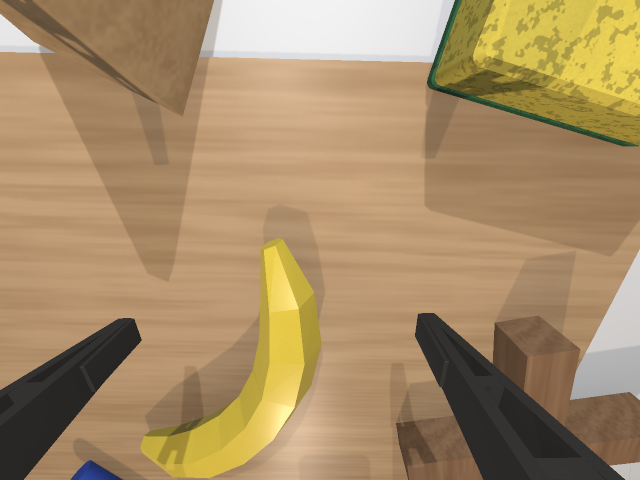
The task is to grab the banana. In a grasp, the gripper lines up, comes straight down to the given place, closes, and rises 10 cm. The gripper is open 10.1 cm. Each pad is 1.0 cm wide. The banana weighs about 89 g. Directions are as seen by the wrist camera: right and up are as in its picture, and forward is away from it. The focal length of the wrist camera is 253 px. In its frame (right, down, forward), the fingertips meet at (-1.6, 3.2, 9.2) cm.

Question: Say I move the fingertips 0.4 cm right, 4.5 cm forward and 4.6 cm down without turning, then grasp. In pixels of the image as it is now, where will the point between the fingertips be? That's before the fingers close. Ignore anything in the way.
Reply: (297, 382)

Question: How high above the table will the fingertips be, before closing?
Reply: 1.0 cm

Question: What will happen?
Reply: It's held firmly, and lifts cleanly.
